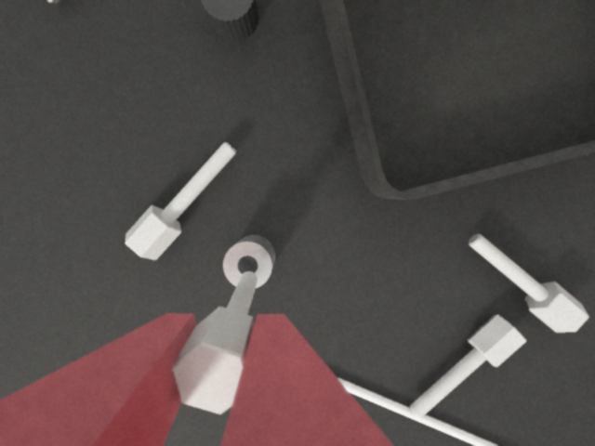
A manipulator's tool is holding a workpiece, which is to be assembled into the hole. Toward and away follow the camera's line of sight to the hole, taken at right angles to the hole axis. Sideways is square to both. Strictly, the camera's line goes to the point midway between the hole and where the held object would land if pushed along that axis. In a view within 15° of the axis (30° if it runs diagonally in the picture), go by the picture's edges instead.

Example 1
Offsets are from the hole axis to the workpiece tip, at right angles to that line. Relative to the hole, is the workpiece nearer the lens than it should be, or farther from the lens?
Farther
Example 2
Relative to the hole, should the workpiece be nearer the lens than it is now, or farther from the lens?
Nearer
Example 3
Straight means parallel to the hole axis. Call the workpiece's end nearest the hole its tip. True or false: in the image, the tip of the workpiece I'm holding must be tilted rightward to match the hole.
True
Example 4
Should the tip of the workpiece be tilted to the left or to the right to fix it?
The tip should be tilted to the right.
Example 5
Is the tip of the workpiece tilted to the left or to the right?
The tip is tilted to the left.
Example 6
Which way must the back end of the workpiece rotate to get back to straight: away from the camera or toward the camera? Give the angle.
Toward the camera, 5°
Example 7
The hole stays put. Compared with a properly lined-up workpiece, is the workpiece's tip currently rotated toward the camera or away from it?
The tip is rotated 5° toward the camera.
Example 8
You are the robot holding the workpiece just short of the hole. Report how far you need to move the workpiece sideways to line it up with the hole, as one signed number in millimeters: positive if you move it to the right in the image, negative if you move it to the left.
-3.4 mm
